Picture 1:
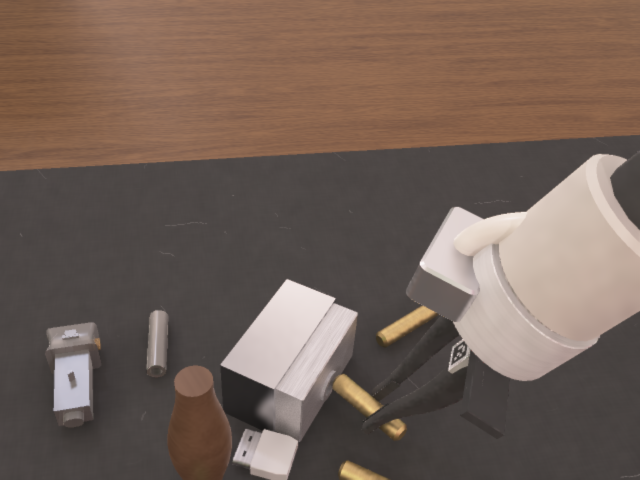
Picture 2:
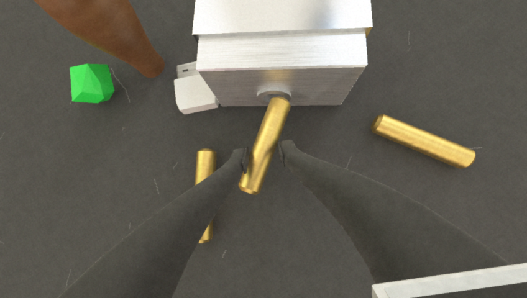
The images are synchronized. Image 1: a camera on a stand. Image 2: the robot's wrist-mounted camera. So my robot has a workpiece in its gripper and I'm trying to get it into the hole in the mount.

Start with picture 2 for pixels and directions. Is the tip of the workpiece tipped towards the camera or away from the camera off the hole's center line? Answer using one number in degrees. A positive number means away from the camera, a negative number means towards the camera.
-1
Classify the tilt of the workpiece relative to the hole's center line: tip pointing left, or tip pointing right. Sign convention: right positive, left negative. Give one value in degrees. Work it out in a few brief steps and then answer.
Tip at (281, 100)
50 mm back along its center line: (251, 181)
If it were straight, that would be at (280, 186)
The difference has a component of 29.2 px left
At about 1.83 px/mm, that's 29.2 / 1.83 = 16.0 mm
Its back end leans asin(16.0 / 50) = 19° that way, so its tip points right
Answer: 19
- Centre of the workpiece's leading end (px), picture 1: (337, 380)
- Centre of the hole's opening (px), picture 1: (330, 386)
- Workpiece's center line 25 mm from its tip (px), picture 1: (364, 403)
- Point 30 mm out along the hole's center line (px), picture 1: (372, 404)
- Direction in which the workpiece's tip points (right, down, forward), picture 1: [-0.71, -0.50, 0.50]
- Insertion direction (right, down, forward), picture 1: [-0.89, -0.33, 0.30]
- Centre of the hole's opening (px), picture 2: (273, 98)
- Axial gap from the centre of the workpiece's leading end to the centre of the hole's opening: 2.4 mm
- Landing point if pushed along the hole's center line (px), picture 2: (281, 96)
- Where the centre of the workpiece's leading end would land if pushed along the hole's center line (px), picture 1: (333, 378)
